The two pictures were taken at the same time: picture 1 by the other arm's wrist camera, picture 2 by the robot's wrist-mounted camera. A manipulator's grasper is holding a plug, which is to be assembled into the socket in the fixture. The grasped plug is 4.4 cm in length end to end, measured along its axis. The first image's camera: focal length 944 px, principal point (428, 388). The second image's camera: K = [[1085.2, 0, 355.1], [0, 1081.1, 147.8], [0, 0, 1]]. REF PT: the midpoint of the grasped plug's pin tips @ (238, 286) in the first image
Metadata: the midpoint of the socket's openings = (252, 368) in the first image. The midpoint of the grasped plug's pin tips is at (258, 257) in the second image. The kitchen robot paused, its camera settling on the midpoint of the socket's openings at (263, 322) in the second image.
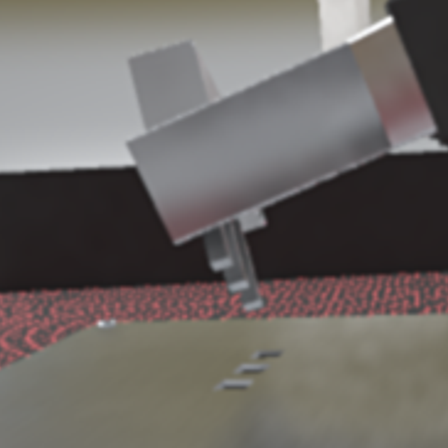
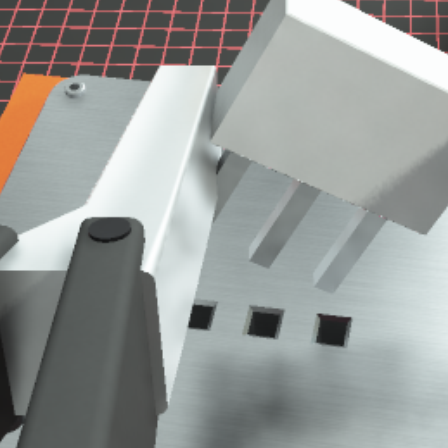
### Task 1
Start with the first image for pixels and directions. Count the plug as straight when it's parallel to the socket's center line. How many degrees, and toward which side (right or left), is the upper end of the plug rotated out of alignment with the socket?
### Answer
8° to the left

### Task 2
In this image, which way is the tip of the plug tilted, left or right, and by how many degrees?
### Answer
Right, 8 degrees

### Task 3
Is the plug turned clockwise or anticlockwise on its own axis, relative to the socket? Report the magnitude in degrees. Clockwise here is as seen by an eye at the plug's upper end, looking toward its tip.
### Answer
anticlockwise, 8°

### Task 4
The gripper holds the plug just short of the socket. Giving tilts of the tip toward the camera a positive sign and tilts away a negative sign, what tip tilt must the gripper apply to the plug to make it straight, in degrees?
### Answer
-33°

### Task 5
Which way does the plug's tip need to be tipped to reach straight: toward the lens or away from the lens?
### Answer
Away from the lens, by 33°.
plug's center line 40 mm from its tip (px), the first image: (193, 115)
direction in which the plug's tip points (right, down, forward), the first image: [0.29, 0.93, -0.25]
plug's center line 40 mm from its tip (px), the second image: (385, 68)
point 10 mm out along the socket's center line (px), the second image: (259, 288)
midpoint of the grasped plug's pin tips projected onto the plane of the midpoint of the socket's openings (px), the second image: (265, 317)
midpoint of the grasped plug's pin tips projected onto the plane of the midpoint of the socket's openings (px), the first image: (247, 368)
